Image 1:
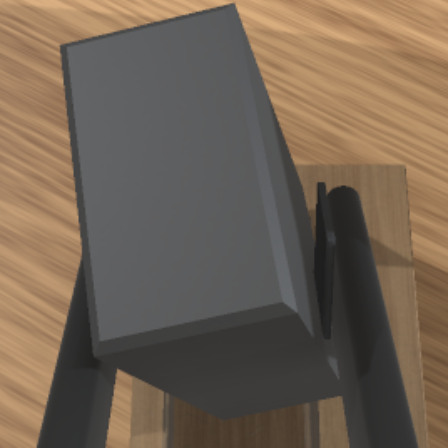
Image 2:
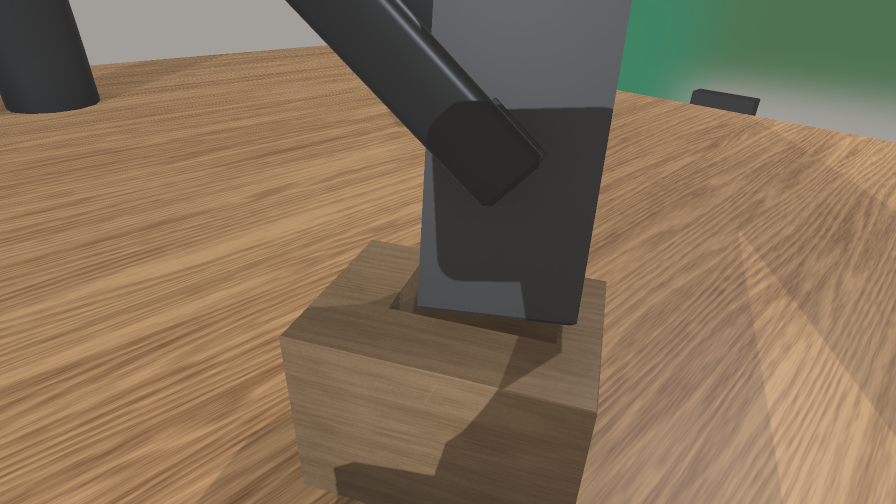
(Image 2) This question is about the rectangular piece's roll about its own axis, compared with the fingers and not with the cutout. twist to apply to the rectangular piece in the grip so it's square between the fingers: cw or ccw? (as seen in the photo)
cw

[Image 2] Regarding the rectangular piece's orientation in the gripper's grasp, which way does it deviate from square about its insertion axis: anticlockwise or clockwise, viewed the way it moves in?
Anticlockwise

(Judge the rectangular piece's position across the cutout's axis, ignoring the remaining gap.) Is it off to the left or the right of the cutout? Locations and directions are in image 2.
right

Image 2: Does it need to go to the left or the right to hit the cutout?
left

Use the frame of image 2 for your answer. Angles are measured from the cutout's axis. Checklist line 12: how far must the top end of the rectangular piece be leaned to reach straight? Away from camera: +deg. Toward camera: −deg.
-10°

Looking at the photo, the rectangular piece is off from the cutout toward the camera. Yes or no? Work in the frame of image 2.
Yes

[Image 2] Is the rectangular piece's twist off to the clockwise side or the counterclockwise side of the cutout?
counterclockwise

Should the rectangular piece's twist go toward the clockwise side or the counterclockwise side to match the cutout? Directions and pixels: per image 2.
clockwise

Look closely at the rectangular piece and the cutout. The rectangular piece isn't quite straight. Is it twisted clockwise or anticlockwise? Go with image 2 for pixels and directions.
anticlockwise
